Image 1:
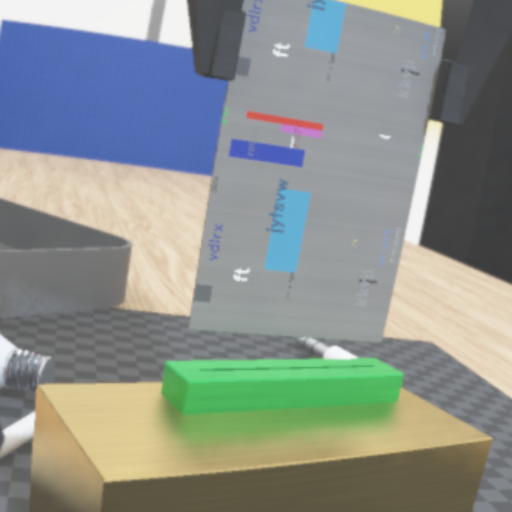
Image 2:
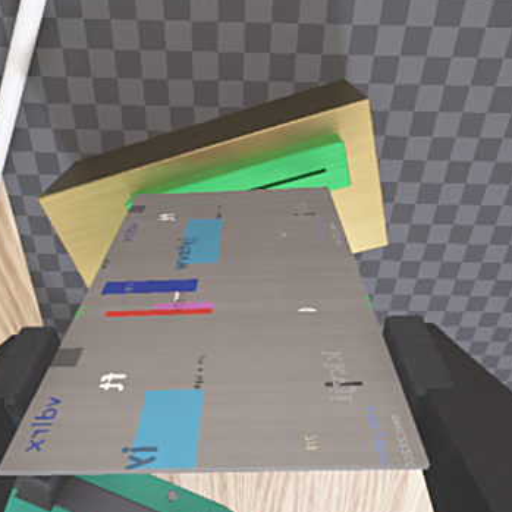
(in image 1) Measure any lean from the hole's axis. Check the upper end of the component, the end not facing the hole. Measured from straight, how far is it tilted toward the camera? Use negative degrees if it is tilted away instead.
3°

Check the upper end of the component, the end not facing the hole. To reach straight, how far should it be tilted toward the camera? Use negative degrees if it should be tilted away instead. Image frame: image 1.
-3°

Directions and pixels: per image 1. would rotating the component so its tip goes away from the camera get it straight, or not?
no

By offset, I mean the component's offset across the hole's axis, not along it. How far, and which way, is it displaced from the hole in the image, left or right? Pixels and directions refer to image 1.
2.5 mm left

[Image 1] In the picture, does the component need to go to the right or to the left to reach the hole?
It needs to go to the right.

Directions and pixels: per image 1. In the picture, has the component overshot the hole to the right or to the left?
It has overshot to the left.

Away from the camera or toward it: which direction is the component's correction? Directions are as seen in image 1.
Toward the camera.

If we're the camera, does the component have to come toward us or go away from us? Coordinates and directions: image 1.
toward us
